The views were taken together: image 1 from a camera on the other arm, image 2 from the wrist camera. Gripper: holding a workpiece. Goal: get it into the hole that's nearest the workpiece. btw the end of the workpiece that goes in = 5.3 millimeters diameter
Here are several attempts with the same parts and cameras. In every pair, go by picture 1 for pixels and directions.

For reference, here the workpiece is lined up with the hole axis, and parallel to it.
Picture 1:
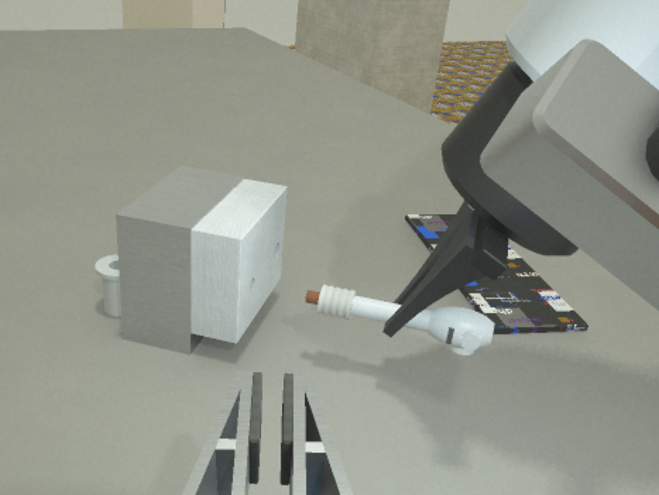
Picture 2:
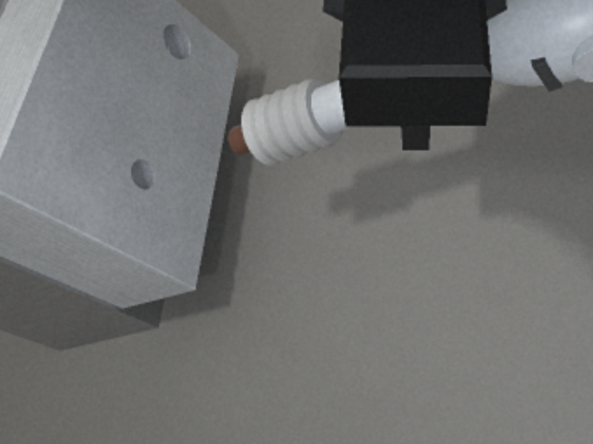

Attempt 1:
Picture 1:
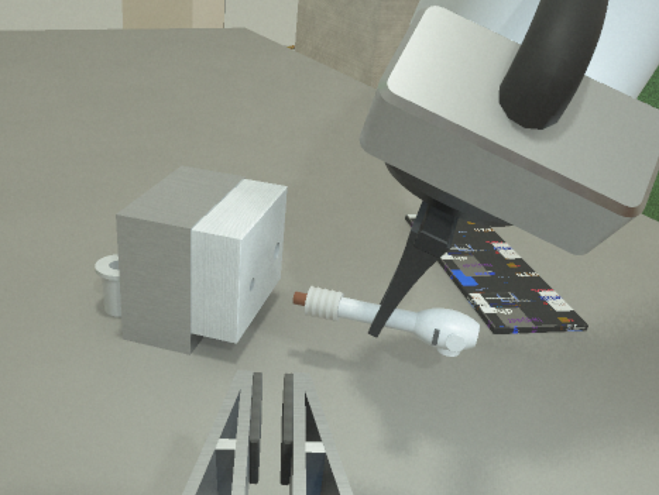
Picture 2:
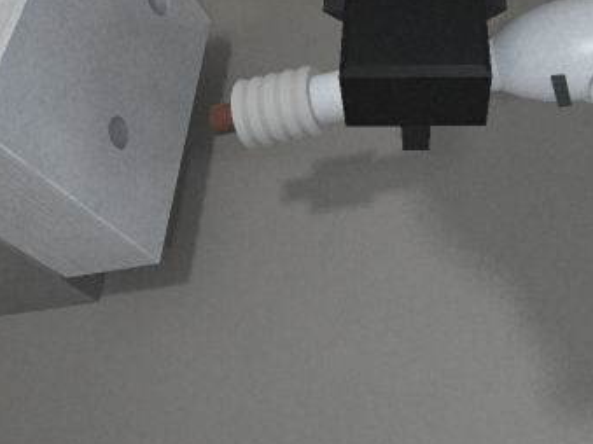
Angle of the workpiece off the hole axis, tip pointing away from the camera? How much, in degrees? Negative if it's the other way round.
0
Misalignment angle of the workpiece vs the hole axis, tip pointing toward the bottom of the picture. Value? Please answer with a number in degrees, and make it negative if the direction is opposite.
0
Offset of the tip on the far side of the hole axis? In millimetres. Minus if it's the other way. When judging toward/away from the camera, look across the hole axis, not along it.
1
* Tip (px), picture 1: (294, 297)
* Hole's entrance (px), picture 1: (252, 284)
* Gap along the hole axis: 18 mm

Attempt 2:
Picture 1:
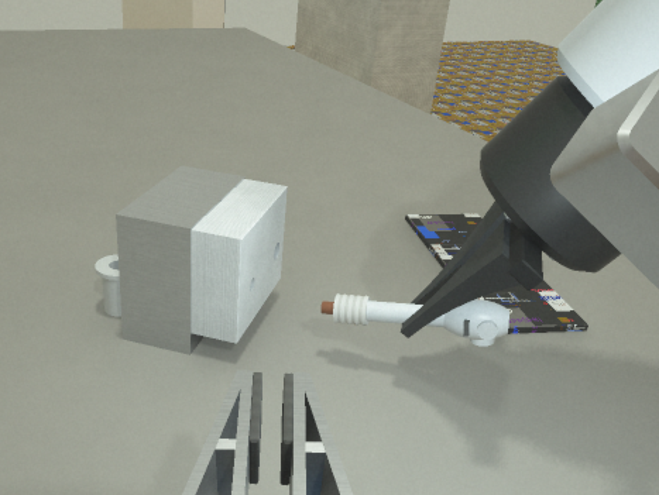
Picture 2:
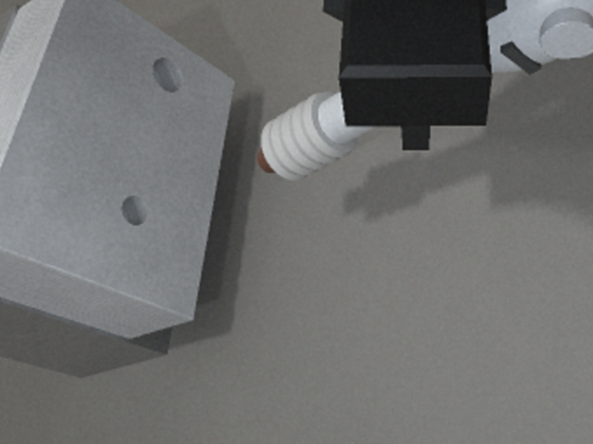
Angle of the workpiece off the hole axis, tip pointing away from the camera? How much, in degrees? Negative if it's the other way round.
5
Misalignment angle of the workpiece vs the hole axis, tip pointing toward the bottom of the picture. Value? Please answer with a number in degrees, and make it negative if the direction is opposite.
7
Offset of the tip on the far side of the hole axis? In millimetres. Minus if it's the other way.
7
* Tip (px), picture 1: (322, 307)
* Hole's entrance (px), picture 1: (252, 284)
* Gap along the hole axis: 29 mm

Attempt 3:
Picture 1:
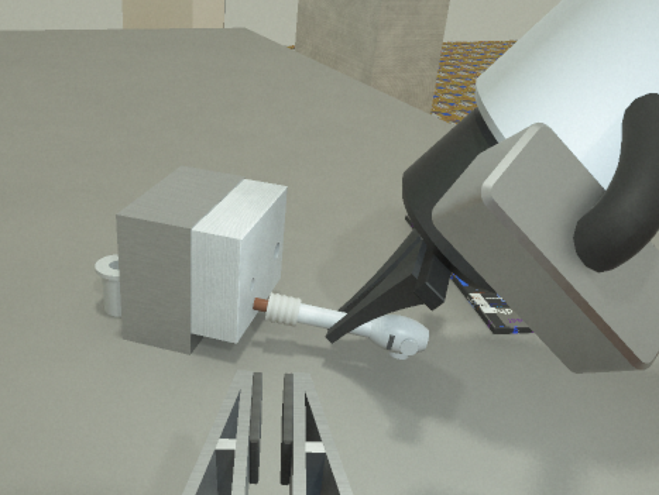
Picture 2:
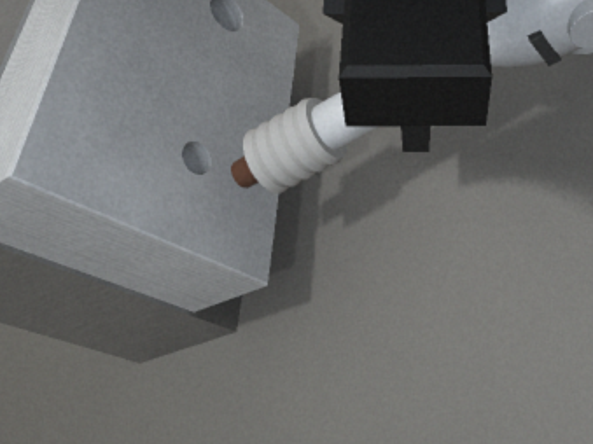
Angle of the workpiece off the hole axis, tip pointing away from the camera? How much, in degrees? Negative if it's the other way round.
-11
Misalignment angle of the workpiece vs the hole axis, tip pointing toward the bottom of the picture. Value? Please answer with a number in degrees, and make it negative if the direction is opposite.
0
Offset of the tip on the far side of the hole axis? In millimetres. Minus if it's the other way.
5
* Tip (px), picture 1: (253, 303)
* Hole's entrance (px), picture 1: (252, 284)
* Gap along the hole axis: 1 mm

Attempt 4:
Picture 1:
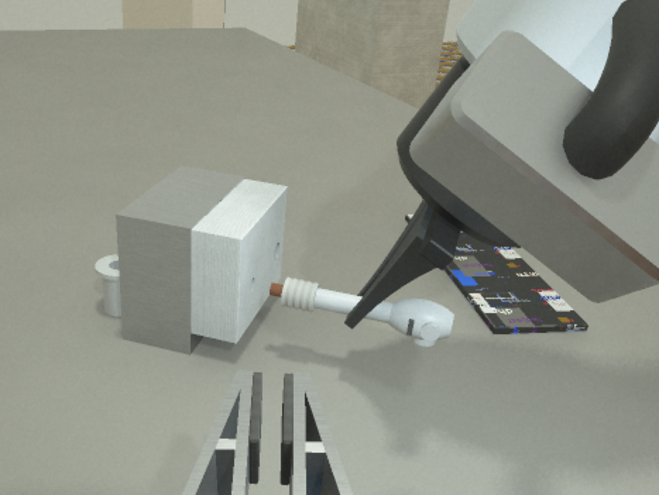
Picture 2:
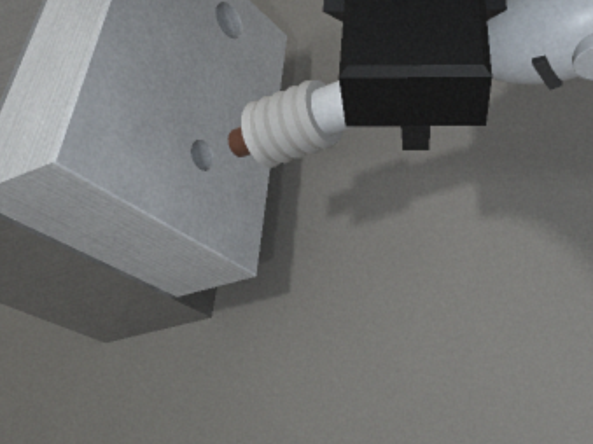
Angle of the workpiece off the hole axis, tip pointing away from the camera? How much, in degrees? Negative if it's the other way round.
0
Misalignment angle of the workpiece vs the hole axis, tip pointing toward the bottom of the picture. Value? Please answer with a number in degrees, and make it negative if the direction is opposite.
0
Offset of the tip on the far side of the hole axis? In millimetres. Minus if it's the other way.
0
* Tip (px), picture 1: (271, 288)
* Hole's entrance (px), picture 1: (252, 284)
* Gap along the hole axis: 8 mm

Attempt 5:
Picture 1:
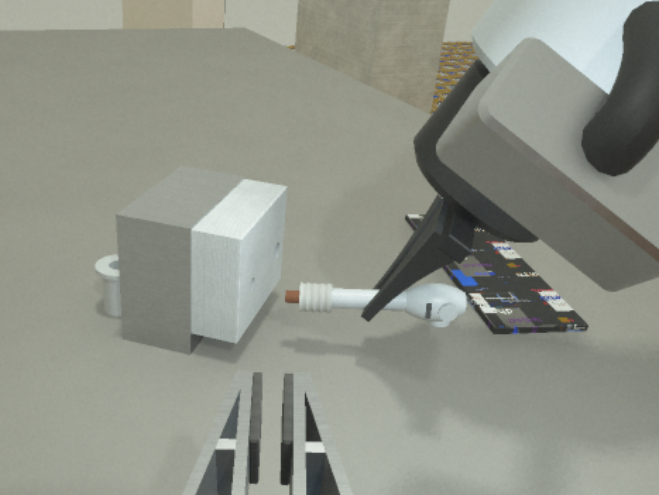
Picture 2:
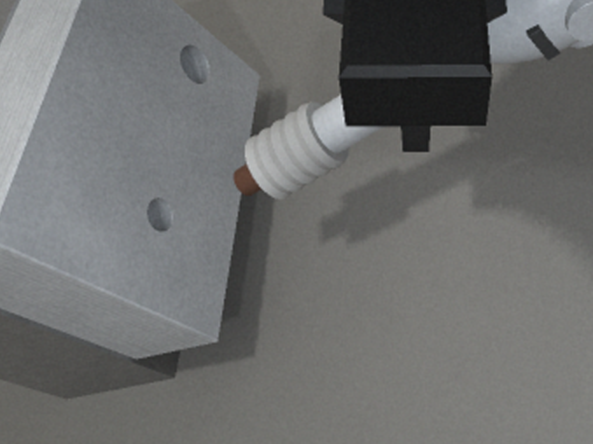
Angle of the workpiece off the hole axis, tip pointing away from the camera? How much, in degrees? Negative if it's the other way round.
-8
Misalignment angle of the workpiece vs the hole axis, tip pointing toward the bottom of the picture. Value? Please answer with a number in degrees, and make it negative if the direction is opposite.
9
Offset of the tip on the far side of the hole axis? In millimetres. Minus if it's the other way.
7
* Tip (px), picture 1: (285, 296)
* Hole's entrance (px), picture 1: (252, 284)
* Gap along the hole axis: 13 mm
